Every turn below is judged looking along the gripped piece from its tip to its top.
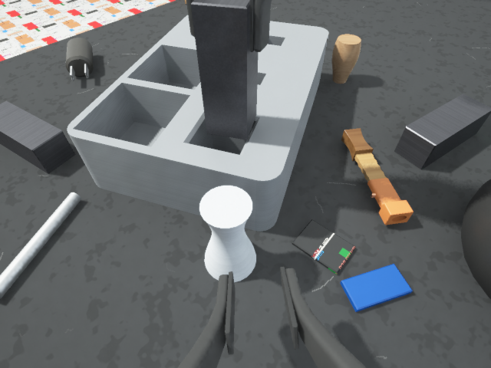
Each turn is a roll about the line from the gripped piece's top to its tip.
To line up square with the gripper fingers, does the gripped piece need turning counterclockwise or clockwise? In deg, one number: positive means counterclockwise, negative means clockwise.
13

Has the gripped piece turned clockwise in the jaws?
yes
